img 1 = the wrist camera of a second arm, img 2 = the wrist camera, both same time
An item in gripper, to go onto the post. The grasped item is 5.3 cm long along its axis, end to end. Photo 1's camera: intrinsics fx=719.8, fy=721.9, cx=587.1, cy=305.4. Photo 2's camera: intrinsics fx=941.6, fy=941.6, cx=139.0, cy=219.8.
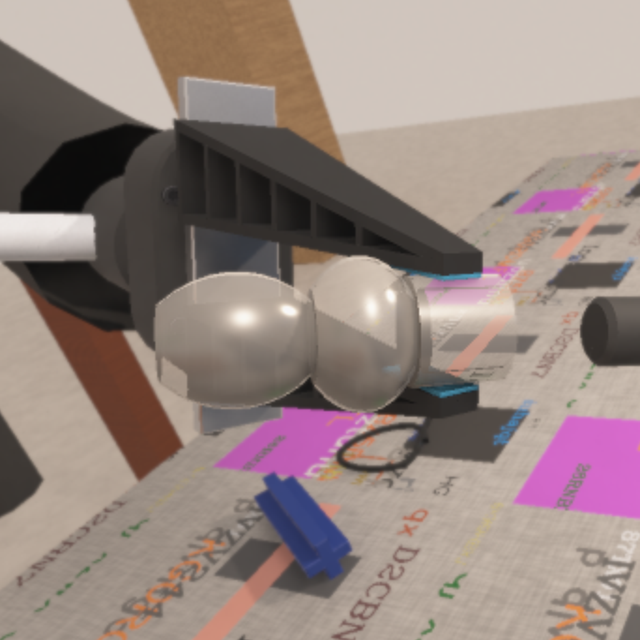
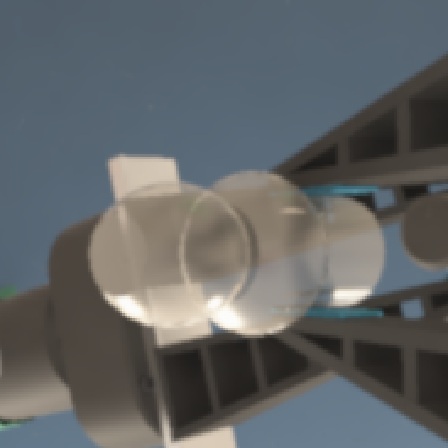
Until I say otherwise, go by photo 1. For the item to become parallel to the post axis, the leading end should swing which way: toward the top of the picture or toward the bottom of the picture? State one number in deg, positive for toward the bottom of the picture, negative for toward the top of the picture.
2
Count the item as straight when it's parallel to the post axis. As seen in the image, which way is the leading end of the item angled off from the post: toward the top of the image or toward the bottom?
top
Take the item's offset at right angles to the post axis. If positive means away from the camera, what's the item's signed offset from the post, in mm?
-5.0 mm
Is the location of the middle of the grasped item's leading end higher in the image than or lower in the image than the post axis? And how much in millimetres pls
Higher, 1.1 mm
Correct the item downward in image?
Yes
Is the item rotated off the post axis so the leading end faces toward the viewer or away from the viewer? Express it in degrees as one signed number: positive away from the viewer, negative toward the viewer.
-2
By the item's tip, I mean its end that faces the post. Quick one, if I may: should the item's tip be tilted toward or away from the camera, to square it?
Away
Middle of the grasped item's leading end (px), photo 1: (498, 327)
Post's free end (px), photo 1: (593, 331)
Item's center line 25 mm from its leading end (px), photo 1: (356, 334)
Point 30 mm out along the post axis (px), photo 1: (451, 333)
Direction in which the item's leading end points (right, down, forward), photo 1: [0.89, -0.03, 0.45]
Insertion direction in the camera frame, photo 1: [0.88, 0.01, 0.48]
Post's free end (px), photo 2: (429, 233)
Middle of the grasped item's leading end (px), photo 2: (338, 251)
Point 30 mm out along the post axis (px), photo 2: (335, 240)
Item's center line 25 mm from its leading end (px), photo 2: (248, 252)
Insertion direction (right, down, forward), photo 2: [0.74, -0.03, 0.67]
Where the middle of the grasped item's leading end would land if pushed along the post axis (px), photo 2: (408, 244)
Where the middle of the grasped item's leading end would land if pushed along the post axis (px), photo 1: (606, 326)
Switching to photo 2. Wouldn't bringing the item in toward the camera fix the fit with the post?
Yes
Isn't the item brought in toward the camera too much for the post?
No
